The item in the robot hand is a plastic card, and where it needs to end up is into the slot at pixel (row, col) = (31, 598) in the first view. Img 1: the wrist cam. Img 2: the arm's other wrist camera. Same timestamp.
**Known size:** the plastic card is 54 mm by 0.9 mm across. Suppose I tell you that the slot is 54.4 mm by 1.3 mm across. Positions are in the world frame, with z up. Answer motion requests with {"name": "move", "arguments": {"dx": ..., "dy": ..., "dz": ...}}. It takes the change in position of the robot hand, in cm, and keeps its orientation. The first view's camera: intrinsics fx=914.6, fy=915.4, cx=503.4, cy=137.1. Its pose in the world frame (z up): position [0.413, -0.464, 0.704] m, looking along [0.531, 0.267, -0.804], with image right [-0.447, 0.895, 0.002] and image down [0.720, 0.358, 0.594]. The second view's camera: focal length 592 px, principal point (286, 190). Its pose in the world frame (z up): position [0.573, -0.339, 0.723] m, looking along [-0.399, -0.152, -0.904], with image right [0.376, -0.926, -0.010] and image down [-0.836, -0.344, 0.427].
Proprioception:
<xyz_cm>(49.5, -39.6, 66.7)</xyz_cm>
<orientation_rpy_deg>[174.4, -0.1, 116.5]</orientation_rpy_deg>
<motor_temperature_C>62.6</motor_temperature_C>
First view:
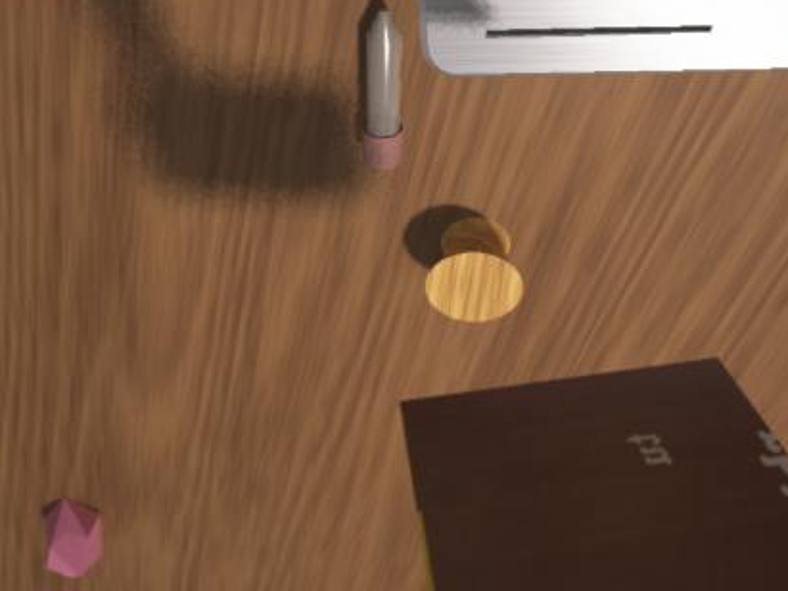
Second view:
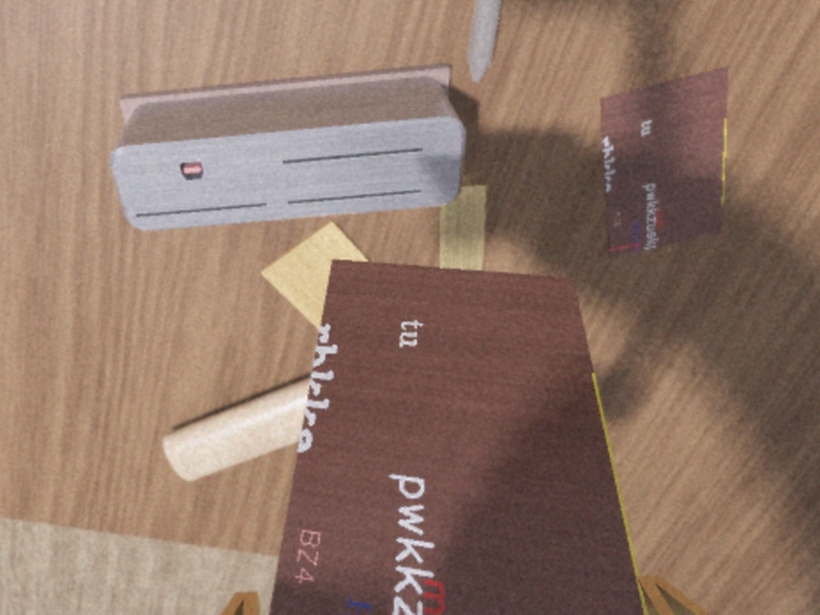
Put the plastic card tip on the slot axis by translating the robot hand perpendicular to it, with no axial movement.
{"name": "move", "arguments": {"dx": -2.6, "dy": 0.2, "dz": -0.3}}

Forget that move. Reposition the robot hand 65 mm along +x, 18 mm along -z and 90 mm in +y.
{"name": "move", "arguments": {"dx": 6.5, "dy": 9.0, "dz": -1.8}}
